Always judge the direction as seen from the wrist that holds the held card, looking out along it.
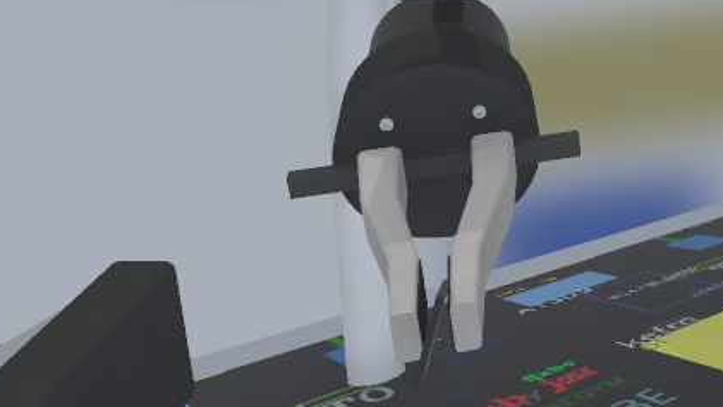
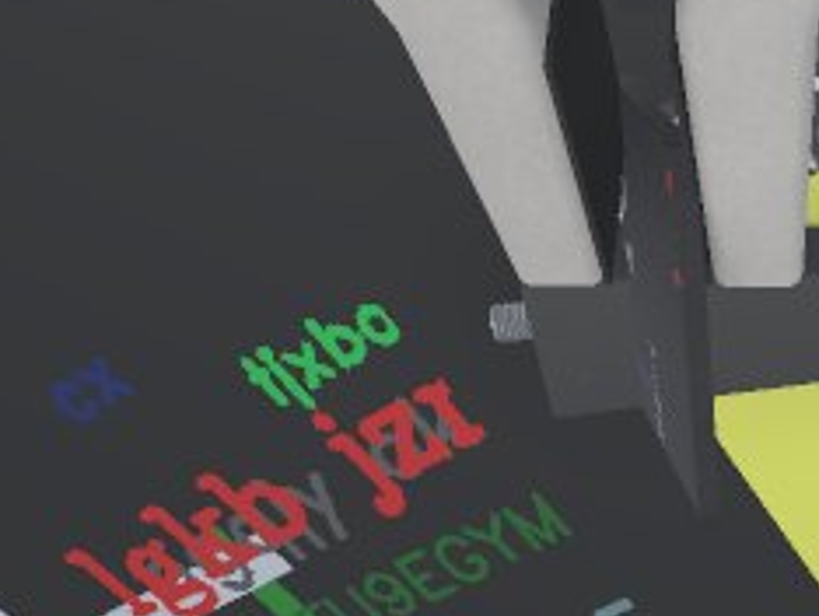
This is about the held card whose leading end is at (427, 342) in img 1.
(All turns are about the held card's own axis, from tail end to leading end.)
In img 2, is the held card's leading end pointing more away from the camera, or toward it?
away

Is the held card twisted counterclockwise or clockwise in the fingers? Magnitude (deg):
counterclockwise, 21°

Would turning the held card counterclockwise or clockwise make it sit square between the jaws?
clockwise
